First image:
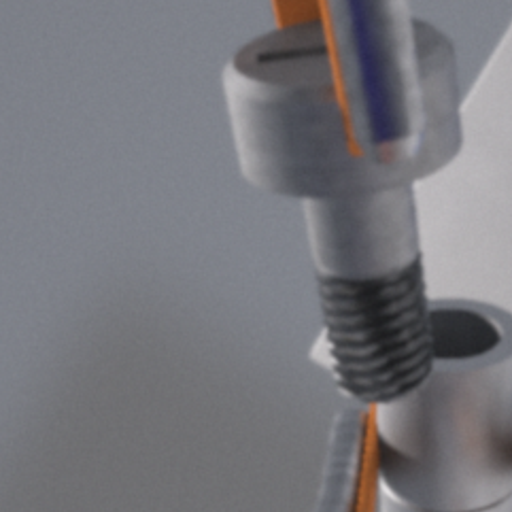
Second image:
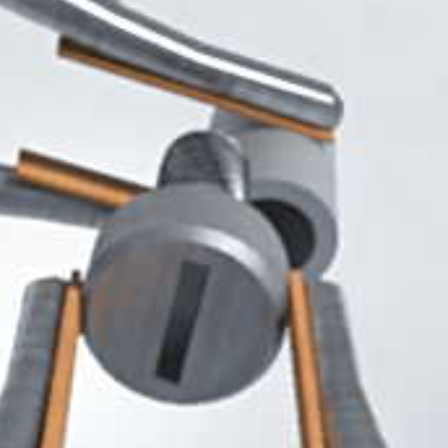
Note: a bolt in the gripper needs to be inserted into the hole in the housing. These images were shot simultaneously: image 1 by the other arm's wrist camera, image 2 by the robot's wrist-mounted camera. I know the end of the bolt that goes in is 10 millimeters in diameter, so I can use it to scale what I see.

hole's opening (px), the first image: x=449, y=333
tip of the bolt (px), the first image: x=385, y=377
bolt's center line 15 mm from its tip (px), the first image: x=365, y=238
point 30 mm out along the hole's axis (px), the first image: x=448, y=40
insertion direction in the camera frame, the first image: [0.00, 0.83, 0.55]
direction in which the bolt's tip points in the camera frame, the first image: [0.09, 0.80, 0.59]
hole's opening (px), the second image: x=267, y=239
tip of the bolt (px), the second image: x=205, y=169
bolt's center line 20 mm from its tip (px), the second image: x=191, y=258
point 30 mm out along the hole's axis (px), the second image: x=261, y=415
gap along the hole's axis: 0.6 mm
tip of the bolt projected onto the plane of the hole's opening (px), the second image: x=205, y=166
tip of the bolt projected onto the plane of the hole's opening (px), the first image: x=385, y=382
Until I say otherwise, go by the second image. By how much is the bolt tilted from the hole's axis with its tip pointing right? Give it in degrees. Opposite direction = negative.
1
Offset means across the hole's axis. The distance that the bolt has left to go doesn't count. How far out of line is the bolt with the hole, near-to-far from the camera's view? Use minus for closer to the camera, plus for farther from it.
-9.0 mm
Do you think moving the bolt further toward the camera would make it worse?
Yes
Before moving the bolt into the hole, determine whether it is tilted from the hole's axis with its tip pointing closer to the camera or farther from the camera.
farther
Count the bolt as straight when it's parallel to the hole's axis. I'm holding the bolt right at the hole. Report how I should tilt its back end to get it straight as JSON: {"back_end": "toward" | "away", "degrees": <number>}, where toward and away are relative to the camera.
{"back_end": "away", "degrees": 6}
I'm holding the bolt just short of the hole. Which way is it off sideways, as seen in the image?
Left.
